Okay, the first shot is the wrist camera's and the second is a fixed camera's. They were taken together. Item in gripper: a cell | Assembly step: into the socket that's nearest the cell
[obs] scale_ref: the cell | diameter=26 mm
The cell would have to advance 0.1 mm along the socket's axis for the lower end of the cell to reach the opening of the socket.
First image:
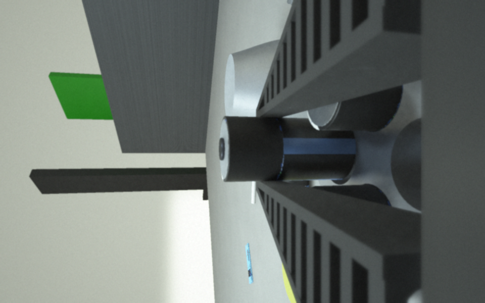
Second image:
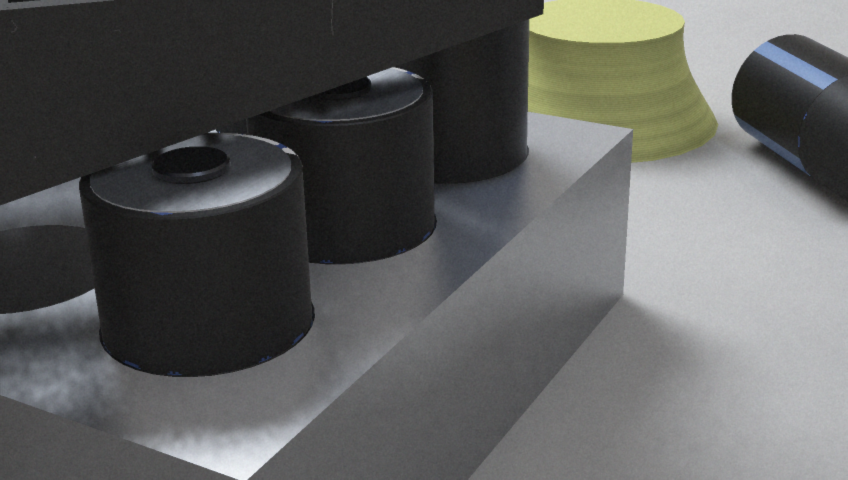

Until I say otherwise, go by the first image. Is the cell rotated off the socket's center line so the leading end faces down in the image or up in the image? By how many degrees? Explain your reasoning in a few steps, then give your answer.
Leading end at (338, 149)
50 mm back along its center line: (223, 149)
If it were straight, that would be at (223, 149)
The difference has a component of 0.0 px down in the image
At about 2.54 px/mm, that's 0.0 / 2.54 = 0.0 mm
Its rear end leans asin(0.0 / 50) = 0° that way
=> 0°

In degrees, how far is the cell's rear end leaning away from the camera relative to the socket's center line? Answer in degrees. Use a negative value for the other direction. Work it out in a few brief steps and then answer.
If it were straight, the cell would be seen about 59° from end-on
It's seen about 59° from end-on
Its rear end leans 59 - 59 = 0°
=> 0

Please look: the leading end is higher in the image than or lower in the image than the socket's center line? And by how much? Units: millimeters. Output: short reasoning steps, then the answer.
Leading end at (338, 149), socket at (338, 153)
Gap along the axis ≈ 0.1 mm
Pushed straight in, it lands at (339, 149)
Its miss has a component of 4.6 px up in the image
Scale that way ≈ 2.31 px/mm
Offset = 4.6 / 2.31 = 2.0 mm
=> higher, 2.0 mm

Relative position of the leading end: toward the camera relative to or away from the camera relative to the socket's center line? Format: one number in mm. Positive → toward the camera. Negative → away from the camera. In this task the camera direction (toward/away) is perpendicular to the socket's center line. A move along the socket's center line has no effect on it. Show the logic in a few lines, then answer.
The first image: leading end at (338, 149), socket at (338, 153)
The second image: leading end at (447, 154), socket at (448, 149)
Let g be the gap along the axis, d the offset away from the first image's camera, and s the offset downward in the first image
s ≈ -2.0 mm
In the first image it looks -0.3 mm out along the axis: 0.86 g + 0.51 d = -0.3
In the second image it looks -0.1 mm across the axis (right is positive): 0.94 d - 0.34 s = -0.1
Solving: g = 0.1 mm, d = -0.8 mm
=> 0.8

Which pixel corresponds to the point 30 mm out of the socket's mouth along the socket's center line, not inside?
(271, 154)

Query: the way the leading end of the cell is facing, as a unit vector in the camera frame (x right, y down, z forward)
[0.98, 0.00, 0.20]

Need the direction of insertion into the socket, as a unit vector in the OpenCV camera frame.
[0.98, 0.00, 0.20]

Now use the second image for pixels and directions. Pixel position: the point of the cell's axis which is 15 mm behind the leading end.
(446, 66)

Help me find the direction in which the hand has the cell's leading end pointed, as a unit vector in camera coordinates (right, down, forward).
[0.02, 0.90, 0.44]

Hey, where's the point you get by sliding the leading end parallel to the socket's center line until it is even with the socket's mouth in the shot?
(447, 154)

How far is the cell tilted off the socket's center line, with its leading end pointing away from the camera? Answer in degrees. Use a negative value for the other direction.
0

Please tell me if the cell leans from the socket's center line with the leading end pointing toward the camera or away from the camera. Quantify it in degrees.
0°

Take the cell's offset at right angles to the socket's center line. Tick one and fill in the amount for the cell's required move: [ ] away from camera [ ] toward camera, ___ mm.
Away from camera, 2.2 mm

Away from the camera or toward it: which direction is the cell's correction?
Away from the camera.
